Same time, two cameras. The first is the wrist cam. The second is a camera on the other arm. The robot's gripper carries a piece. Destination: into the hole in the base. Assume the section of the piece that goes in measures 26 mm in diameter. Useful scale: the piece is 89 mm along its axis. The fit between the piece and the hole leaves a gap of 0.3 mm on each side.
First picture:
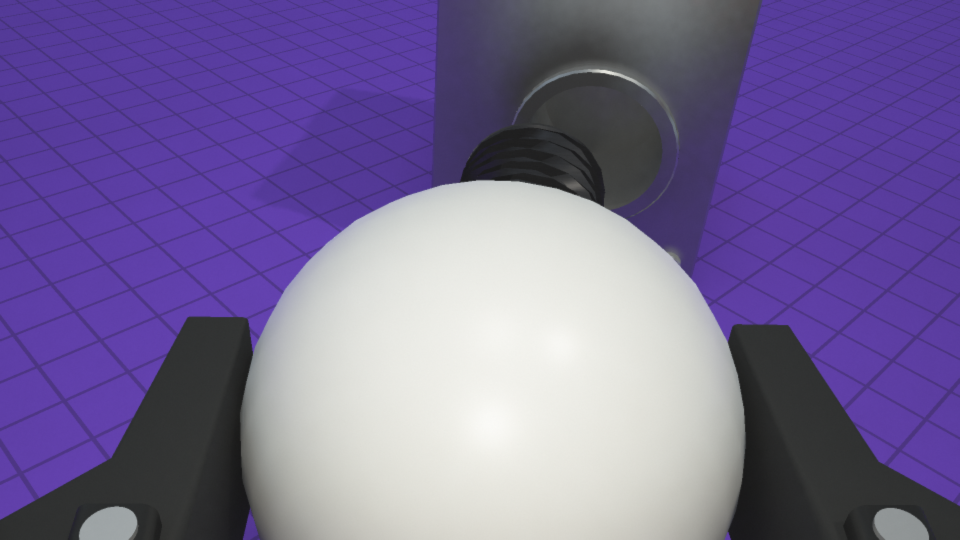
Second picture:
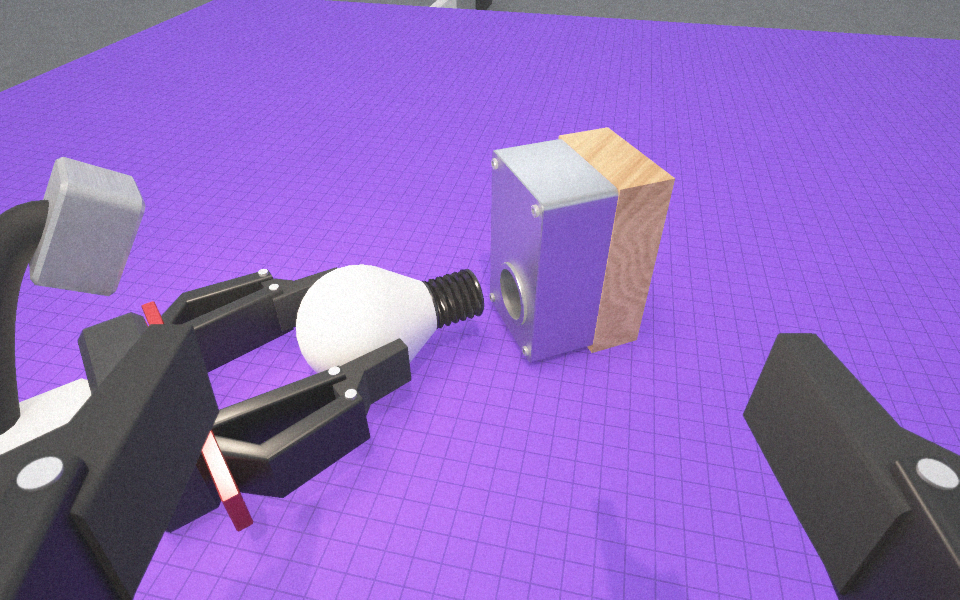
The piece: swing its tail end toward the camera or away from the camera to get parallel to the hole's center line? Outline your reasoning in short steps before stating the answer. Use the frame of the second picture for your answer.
If it were straight, the piece would be seen about 75° from end-on
It's seen about 71° from end-on
Its tail end leans 75 - 71 = 4° toward the camera, so its leading end points away from the camera
Answer: away
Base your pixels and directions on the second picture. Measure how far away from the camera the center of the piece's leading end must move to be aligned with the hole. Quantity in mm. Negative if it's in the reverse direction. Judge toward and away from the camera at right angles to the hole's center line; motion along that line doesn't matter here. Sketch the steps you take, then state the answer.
The second picture: leading end at (474, 291), hole at (510, 294)
The first picture: leading end at (532, 185), hole at (591, 151)
Let g be the gap along the axis, d the offset away from the second picture's camera, and s the offset downward in the second picture
s ≈ -5.6 mm
In the second picture it looks 17.6 mm out along the axis: 0.95 g + 0.32 d = 17.6
In the first picture it looks -8.8 mm across the axis (right is positive): -0.69 d + 0.73 s = -8.8
Solving: g = 16.2 mm, d = 6.8 mm
Answer: -6.8
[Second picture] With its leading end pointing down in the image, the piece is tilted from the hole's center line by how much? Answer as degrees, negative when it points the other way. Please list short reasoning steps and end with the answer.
Leading end at (474, 291)
50 mm back along its center line: (380, 320)
If it were straight, that would be at (378, 315)
The difference has a component of 5.6 px down in the image
At about 2.06 px/mm, that's 5.6 / 2.06 = 2.7 mm
Its tail end leans asin(2.7 / 50) = 3° that way, so its leading end points up in the image
Answer: -3
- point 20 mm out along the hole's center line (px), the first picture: (579, 202)
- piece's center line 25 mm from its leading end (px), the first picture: (519, 263)
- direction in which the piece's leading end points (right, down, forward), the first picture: [0.13, -0.56, 0.82]
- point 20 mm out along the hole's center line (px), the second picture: (473, 303)
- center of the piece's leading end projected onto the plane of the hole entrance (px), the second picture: (503, 284)
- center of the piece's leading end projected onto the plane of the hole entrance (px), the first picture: (546, 146)
